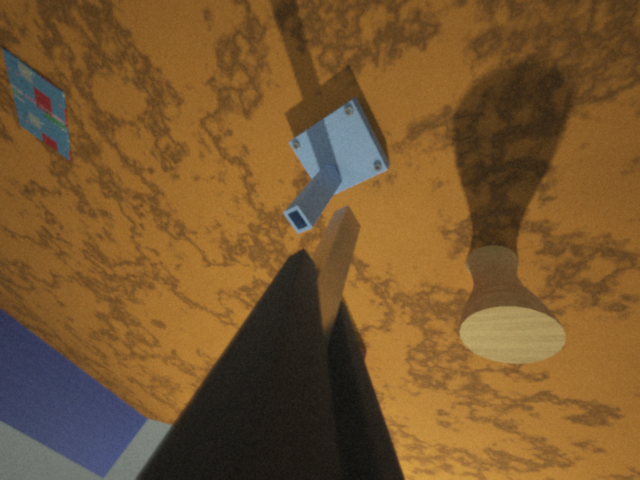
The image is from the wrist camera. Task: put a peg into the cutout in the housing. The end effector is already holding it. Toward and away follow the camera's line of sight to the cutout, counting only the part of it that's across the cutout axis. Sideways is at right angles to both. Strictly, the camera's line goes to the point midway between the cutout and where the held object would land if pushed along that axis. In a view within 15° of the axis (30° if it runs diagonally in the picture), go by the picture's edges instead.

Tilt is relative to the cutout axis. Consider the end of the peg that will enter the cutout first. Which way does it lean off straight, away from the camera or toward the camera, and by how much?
Away from the camera, 5°

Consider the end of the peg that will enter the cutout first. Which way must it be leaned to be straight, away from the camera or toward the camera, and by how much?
Toward the camera, 5°

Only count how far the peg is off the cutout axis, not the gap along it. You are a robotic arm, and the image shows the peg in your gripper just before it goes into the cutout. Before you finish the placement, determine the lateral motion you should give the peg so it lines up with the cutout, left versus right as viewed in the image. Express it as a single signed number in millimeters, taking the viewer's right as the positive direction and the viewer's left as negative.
-22.0 mm

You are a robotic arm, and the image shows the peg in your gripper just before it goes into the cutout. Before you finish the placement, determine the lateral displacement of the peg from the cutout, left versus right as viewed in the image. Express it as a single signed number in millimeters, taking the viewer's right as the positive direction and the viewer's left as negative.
+22.0 mm

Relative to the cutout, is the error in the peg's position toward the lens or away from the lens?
Toward the lens

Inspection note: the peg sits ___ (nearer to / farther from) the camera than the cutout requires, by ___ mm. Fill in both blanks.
Nearer to, 38.6 mm

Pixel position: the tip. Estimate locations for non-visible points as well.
[347, 218]

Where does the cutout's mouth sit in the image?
[297, 220]

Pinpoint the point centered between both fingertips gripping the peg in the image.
[318, 280]

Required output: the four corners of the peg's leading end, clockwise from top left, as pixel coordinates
[335, 211], [348, 205], [359, 225], [347, 230]

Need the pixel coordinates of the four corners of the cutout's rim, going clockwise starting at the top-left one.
[287, 214], [296, 209], [308, 226], [298, 229]

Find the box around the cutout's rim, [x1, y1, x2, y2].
[287, 209, 308, 229]

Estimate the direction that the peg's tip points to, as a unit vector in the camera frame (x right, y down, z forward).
[0.26, -0.52, 0.81]

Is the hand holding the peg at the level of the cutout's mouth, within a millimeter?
no

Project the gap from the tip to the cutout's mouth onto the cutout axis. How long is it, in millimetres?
25.8 mm

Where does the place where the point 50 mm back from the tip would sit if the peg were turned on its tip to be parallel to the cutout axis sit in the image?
[309, 297]

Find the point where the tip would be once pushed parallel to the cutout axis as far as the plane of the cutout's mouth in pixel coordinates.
[359, 194]

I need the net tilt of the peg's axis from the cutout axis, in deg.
6 deg
